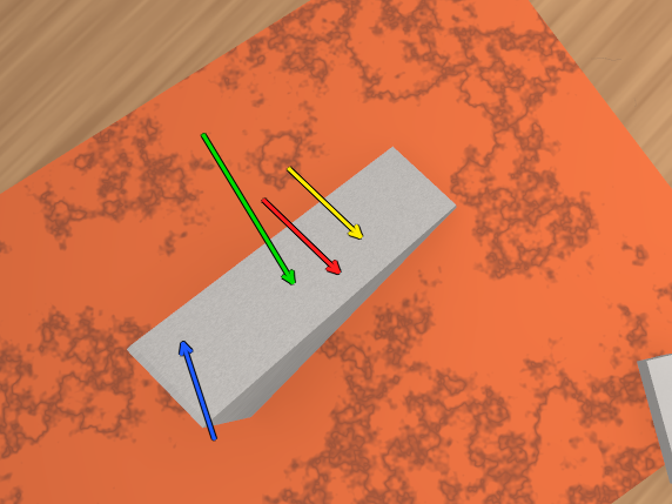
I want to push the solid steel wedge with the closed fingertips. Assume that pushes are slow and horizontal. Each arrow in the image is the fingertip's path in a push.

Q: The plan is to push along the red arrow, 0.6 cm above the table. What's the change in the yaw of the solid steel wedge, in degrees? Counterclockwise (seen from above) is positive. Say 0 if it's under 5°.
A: -36
